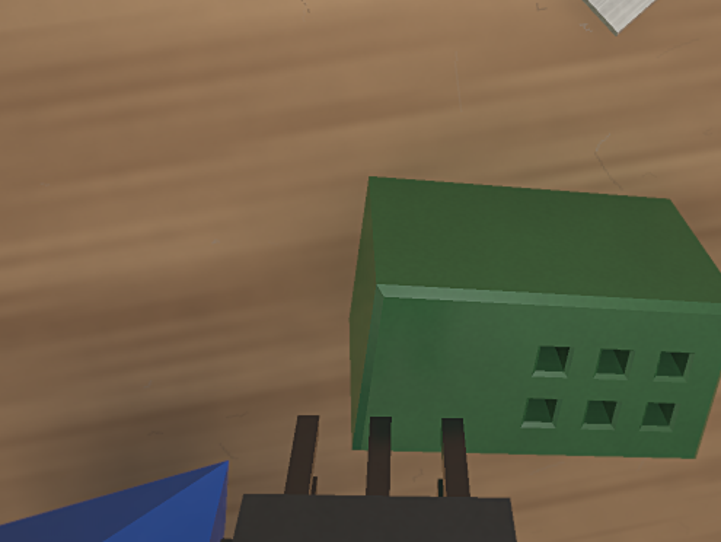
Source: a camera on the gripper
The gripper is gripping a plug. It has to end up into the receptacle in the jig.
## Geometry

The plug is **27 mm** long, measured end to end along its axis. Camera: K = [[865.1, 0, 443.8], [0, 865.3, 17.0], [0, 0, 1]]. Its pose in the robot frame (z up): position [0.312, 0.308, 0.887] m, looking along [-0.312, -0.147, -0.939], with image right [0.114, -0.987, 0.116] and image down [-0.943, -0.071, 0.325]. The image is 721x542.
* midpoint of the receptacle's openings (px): [607, 390]
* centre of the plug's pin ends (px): [378, 456]
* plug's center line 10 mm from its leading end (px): [376, 528]
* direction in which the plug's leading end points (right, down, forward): [-0.04, -0.24, 0.97]
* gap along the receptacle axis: 9 mm
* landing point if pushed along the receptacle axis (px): [375, 396]
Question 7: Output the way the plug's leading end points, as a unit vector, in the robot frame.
[-0.08, -0.08, -0.99]
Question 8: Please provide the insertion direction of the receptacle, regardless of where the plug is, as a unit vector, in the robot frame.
[0.00, 0.00, -1.00]
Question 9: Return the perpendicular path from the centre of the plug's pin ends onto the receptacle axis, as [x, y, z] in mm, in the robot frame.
[1.2, -29.6, 0.0]
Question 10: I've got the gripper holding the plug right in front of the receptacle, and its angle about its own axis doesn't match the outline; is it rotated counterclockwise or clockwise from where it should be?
It's rotated 5° counterclockwise from where it should be.
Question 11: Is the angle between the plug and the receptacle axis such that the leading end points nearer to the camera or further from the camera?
further
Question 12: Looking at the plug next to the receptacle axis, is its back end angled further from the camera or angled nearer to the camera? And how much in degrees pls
nearer, 6 deg
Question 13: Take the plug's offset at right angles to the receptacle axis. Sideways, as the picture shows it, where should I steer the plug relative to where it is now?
Further right
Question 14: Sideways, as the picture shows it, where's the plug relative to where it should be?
Too far left
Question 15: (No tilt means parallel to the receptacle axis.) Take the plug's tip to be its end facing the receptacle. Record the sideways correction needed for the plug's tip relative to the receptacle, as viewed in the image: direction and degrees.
Left, 3°
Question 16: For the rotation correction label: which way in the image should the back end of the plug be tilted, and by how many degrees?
Right, 3°
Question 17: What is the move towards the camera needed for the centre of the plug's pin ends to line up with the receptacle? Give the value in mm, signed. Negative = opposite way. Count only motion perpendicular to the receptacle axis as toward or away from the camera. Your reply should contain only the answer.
-8
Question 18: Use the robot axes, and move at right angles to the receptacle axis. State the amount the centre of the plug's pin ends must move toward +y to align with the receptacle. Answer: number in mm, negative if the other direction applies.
-30
